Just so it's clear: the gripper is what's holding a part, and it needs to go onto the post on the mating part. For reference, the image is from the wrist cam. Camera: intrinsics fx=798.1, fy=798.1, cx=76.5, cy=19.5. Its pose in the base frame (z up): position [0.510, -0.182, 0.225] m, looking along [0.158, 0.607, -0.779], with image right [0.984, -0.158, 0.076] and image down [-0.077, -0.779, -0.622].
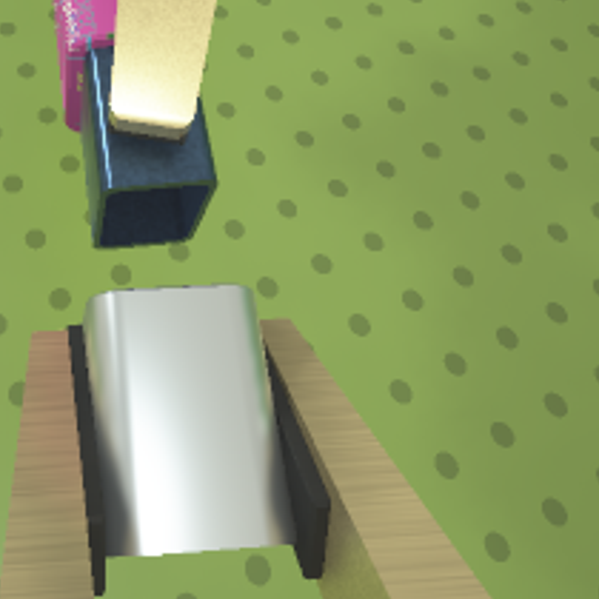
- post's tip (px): (150, 218)
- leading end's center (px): (157, 317)
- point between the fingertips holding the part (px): (159, 350)
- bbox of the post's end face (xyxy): [92, 178, 221, 251]
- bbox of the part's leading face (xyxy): [76, 281, 261, 346]
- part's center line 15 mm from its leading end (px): (169, 429)
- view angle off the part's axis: 78°
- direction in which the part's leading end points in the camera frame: [-0.06, -0.84, 0.54]
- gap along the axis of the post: 15.8 mm
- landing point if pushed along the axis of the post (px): (143, 215)
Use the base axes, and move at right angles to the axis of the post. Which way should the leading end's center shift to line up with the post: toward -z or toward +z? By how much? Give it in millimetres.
1.8 mm -z
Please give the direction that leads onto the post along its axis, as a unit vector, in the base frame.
[0.05, 0.99, 0.11]
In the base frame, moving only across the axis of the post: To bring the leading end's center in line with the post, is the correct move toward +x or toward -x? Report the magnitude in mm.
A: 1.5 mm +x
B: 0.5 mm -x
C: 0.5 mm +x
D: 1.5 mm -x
A
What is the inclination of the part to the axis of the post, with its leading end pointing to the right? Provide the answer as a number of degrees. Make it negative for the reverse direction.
2
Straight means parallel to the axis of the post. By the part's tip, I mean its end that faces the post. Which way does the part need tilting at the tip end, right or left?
Left
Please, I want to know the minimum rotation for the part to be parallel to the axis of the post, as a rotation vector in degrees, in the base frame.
[0, 0, 2]
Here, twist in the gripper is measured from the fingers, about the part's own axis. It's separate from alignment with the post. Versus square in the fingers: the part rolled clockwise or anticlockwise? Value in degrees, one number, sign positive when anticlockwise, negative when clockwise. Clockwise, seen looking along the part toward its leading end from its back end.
0
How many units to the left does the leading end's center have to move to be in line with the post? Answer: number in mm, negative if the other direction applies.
-1.1
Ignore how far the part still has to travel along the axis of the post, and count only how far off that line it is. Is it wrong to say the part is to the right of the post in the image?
Yes
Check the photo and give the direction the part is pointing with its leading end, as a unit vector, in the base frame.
[0.09, 0.99, 0.10]
